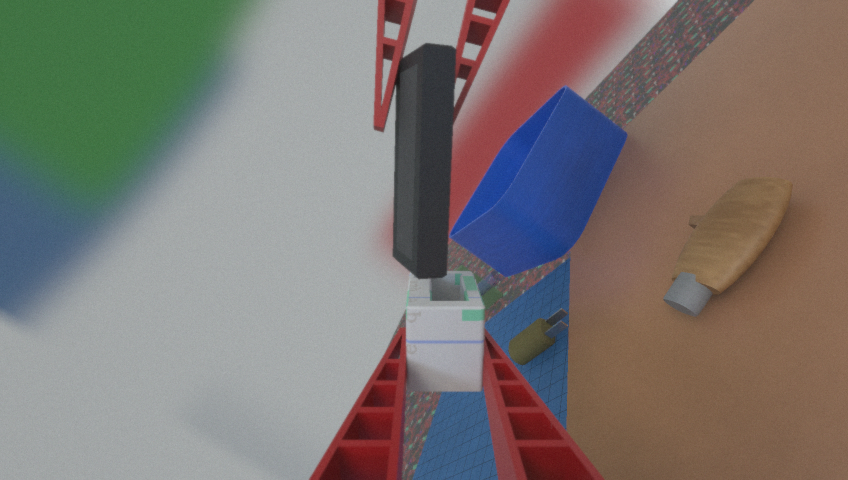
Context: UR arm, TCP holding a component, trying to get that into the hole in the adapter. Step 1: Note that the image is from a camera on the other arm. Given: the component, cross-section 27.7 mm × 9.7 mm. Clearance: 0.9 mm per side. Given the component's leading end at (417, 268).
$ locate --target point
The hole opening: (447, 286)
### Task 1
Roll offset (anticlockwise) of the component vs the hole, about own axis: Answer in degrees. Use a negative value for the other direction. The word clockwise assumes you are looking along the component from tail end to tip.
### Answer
+19
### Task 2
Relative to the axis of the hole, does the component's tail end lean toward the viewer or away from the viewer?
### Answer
away
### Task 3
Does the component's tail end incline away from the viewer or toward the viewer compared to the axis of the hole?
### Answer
away
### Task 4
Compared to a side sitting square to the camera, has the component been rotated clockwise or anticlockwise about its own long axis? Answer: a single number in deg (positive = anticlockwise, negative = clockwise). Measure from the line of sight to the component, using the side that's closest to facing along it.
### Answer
+18
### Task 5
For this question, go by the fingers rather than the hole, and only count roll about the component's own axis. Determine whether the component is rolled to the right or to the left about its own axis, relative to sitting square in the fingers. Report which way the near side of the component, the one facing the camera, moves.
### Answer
right
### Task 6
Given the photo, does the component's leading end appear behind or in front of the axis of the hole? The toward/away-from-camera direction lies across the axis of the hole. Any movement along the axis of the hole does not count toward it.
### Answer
in front
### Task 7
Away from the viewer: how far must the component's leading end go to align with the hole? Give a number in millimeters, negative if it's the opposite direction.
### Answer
+14.2
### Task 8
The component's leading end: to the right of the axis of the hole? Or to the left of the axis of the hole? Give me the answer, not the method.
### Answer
left
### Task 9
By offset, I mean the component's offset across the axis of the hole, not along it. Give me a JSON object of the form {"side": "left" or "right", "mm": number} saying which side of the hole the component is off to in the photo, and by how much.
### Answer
{"side": "left", "mm": 10.4}
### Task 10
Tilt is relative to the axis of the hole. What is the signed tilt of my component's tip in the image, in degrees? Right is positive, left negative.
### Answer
-2°
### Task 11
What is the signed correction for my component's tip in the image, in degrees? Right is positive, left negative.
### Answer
2°
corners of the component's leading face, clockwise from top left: (396, 259), (416, 259), (442, 277), (418, 279)
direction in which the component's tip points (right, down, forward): [-0.03, 0.98, 0.19]
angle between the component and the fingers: 19°
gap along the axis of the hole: 10.9 mm
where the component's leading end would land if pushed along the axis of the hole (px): (417, 299)
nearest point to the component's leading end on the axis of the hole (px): (447, 257)
